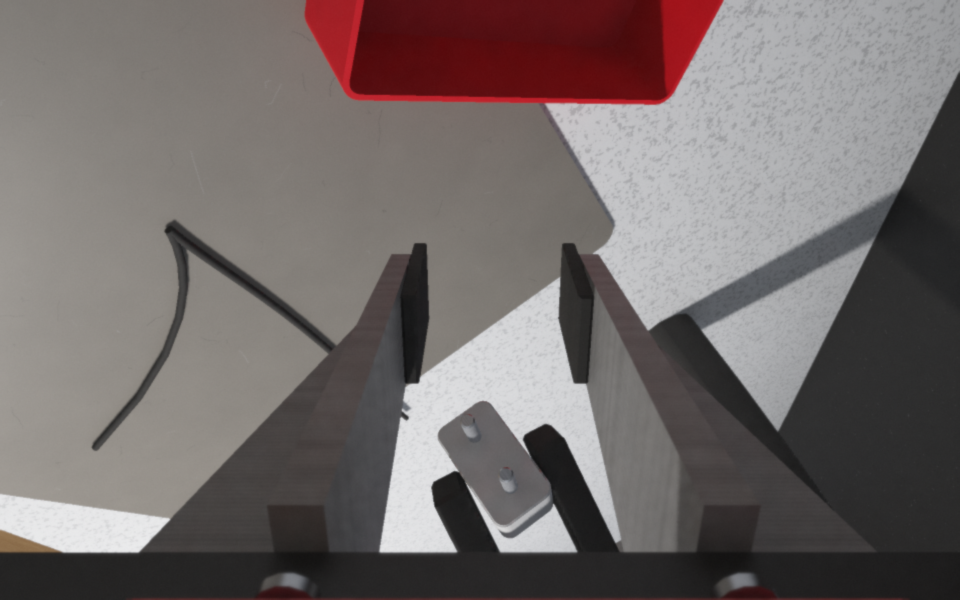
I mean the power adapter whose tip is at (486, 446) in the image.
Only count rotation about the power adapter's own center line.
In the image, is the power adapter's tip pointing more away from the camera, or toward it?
toward

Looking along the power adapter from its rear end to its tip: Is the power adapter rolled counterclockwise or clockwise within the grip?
clockwise

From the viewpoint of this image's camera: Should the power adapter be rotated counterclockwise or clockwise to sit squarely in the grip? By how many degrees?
clockwise, 9°

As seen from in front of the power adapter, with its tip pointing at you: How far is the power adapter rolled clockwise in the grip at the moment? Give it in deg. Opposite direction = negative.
-9
